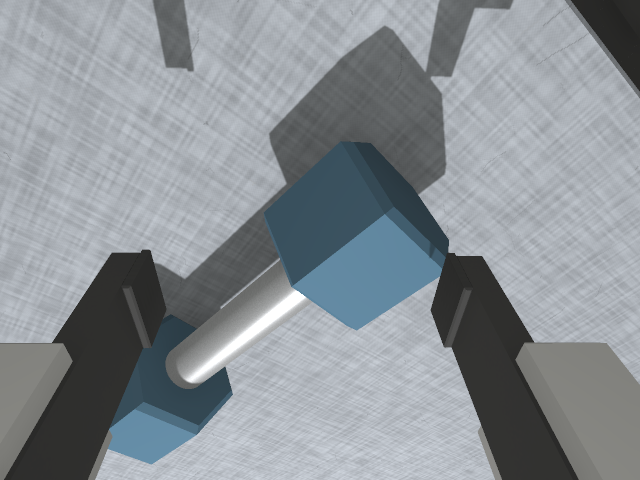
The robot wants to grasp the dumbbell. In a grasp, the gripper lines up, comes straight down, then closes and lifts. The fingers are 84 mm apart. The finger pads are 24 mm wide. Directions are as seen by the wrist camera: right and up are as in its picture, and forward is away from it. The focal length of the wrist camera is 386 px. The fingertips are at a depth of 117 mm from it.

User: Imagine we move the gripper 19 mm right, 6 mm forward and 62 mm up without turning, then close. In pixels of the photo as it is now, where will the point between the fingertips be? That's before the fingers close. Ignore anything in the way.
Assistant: [360, 84]

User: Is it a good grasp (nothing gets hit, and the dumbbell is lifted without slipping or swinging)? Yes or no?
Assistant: No

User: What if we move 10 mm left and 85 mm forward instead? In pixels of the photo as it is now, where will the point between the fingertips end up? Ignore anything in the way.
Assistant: [289, 264]

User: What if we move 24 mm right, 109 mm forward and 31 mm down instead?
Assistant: [351, 314]

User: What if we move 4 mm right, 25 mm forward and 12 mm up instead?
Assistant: [314, 241]

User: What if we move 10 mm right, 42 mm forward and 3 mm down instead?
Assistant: [329, 277]
